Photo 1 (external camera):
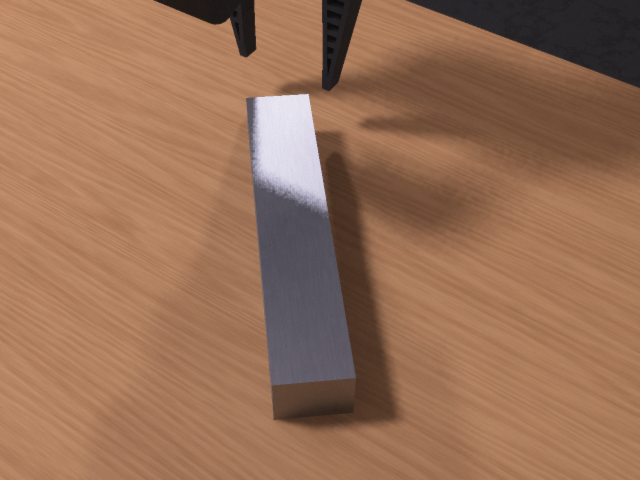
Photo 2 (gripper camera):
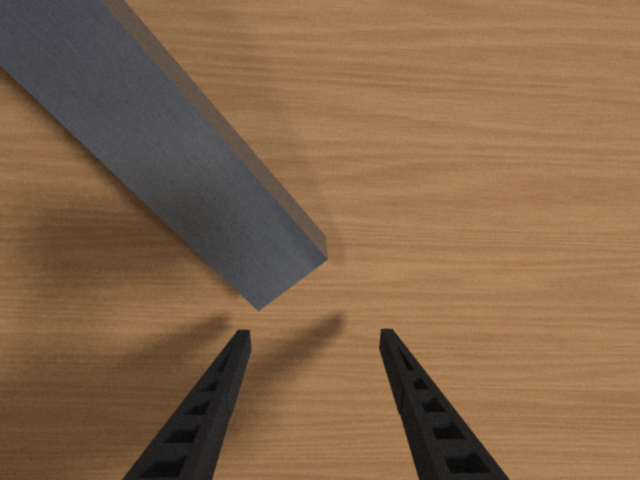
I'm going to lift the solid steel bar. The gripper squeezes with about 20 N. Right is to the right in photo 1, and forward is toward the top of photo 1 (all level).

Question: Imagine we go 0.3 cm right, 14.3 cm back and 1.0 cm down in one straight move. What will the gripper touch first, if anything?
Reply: The solid steel bar
